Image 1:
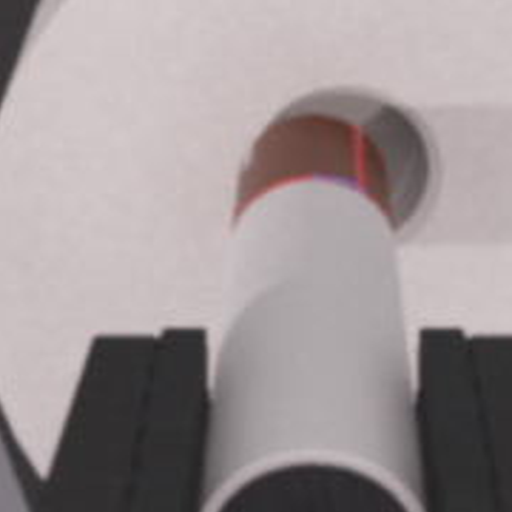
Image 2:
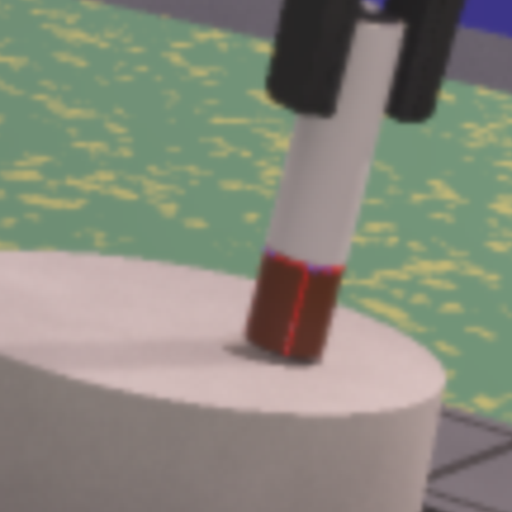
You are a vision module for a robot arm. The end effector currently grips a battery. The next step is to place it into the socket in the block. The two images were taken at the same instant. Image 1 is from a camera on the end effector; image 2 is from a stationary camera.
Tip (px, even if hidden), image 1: [312, 183]
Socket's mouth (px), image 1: [345, 177]
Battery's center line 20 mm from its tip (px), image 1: [312, 312]
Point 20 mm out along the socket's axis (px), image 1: [368, 315]
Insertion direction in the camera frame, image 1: [-0.05, -0.46, 0.88]
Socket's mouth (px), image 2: [268, 350]
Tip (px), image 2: [282, 346]
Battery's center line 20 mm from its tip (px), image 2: [319, 195]
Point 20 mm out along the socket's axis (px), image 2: [296, 197]
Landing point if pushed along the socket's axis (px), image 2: [282, 349]
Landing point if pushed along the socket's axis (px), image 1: [312, 181]
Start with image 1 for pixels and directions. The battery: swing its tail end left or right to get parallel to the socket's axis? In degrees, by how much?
2 deg right
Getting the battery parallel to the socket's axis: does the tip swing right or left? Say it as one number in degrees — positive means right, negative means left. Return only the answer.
-2
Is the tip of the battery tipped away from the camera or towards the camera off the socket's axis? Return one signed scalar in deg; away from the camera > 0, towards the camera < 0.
2
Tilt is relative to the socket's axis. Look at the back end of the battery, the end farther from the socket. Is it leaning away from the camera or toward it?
Toward it
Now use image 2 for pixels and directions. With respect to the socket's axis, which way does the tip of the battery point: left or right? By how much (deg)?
3 deg left
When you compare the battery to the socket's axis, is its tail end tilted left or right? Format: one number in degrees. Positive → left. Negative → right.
-3
